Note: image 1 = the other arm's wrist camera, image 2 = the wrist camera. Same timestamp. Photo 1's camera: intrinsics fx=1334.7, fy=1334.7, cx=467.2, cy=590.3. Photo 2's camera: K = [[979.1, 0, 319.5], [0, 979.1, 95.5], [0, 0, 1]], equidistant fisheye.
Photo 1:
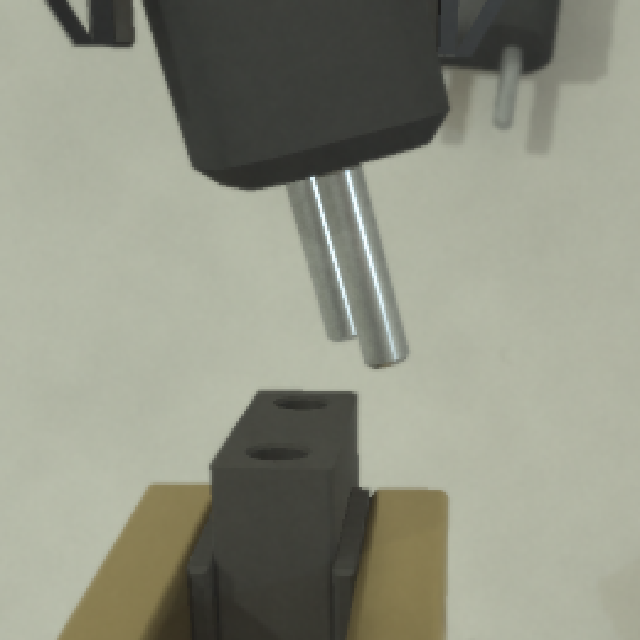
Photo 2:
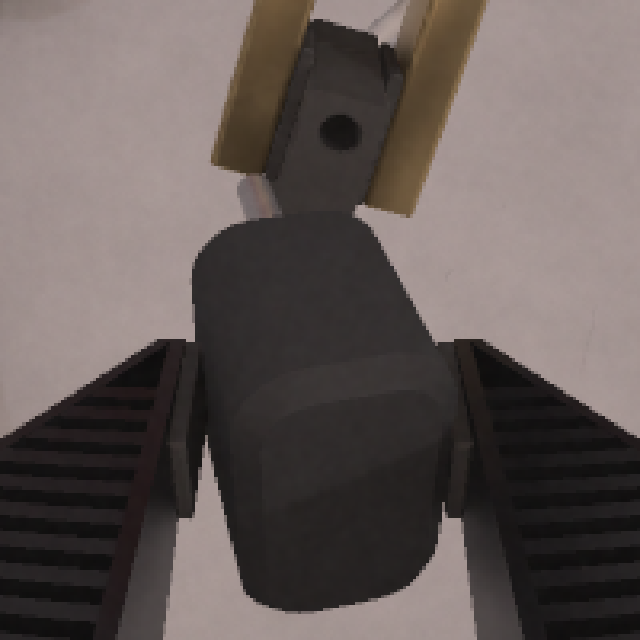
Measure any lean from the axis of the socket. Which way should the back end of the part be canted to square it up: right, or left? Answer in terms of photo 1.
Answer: It should be canted right.
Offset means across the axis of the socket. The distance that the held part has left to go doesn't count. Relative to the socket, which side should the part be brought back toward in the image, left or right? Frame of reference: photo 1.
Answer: Left
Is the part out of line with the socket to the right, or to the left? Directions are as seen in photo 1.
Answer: right
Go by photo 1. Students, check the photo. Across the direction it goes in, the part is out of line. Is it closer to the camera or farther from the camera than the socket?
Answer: Farther
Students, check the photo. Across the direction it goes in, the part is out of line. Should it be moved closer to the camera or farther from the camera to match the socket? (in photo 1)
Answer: Closer
